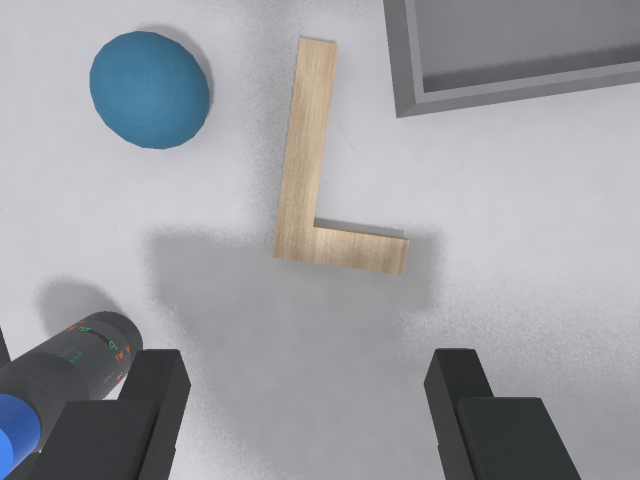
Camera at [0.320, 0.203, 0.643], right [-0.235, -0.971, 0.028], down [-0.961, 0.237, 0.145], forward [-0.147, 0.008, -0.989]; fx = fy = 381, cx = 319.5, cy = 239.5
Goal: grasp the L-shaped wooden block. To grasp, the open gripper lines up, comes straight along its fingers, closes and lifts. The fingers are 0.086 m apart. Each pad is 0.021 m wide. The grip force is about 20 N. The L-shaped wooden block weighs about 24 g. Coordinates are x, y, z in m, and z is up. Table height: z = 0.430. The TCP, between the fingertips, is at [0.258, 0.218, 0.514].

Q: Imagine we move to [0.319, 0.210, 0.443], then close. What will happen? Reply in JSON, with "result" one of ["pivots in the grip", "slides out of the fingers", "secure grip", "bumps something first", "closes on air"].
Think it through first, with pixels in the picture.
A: Open fingertips: [212, 188] and [378, 190]
Their height above the table: 0.013 m
Way in: clear.
The fingers overlap it by 0.006 m from their tips.
Width at the pads: 0.020 m
Once gripped, the pads press on it about 10° from head-on.
Weight: about 24 g
Center of mass: [321, 186]
The pads can hold that.
Answer: {"result": "secure grip"}

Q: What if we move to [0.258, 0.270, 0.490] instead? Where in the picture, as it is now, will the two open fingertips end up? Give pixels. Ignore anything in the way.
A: [84, 366] and [290, 365]

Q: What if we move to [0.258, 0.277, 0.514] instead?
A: [28, 402] and [270, 400]

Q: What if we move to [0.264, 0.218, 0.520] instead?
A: [177, 357] and [429, 356]

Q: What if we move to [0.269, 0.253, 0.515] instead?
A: [82, 360] and [328, 359]

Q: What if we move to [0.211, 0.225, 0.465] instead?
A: [232, 406] and [403, 405]

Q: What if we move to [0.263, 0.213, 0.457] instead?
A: [230, 300] and [401, 300]
